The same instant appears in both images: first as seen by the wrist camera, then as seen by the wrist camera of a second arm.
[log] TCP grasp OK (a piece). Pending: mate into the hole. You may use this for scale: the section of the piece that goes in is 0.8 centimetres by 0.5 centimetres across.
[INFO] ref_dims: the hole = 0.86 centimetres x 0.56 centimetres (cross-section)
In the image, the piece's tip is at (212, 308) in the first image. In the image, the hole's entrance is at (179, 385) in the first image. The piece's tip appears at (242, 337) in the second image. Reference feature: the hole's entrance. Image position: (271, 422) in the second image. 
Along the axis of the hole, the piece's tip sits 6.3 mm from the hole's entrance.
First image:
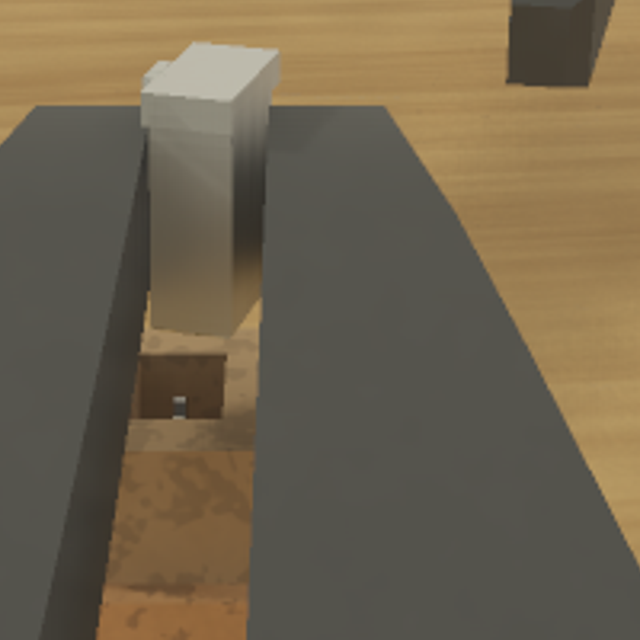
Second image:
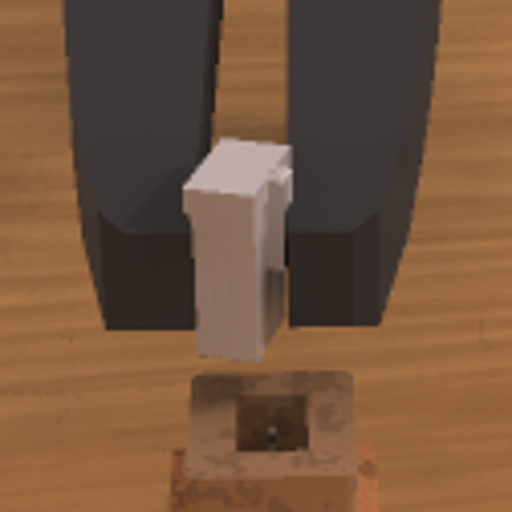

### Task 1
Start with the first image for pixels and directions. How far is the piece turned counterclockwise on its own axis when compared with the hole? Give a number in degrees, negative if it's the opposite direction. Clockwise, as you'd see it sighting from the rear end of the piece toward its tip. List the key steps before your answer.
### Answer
Across its tip, its midline runs from (173, 303) to (252, 313)
Matched to the hole, that would run from (171, 308) to (254, 308)
So it's rolled about 16° clockwise
Final answer: -16
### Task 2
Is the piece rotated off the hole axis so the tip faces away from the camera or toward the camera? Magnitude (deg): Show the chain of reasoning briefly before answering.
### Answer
If it were straight, the piece would be seen about 65° from end-on
It's seen about 65° from end-on
Its rear end leans 65 - 65 = 0°
Final answer: 0 degrees
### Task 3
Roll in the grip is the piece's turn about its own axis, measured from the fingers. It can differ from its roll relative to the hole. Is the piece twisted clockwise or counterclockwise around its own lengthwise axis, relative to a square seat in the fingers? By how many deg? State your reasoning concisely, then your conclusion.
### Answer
Across its tip, its midline runs from (173, 303) to (252, 313)
Square in the fingers, that would run from (171, 308) to (254, 308)
So it's rolled about 16° clockwise
Final answer: clockwise, 16 degrees
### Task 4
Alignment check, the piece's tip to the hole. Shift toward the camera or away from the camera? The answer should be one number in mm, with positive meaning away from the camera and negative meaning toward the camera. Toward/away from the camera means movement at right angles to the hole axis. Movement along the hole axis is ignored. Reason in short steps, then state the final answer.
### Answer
The first image: tip at (212, 308), hole at (179, 385)
The second image: tip at (242, 337), hole at (271, 422)
Let g be the gap along the axis, d the offset away from the first image's camera, and s the offset to the right in the first image
s ≈ 2.1 mm
In the first image it looks 4.4 mm out along the axis: 0.89 g + 0.45 d = 4.4
In the second image it looks 6.8 mm out along the axis: 0.86 g - 0.52 d - 0.02 s = 6.8
Solving: g = 6.3 mm, d = -2.7 mm
Final answer: 2.7
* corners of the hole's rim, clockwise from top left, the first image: (139, 353), (226, 353), (222, 419), (128, 419)
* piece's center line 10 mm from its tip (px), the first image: (212, 149)
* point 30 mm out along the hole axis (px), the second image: (263, 72)
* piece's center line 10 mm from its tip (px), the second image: (239, 224)
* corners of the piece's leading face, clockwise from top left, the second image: (227, 310), (287, 317), (258, 365), (195, 357)
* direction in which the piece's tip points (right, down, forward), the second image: [-0.04, 0.89, 0.45]
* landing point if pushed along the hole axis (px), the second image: (244, 405)
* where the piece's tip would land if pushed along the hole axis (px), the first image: (213, 406)
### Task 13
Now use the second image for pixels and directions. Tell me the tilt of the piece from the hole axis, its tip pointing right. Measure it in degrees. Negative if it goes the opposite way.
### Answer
0
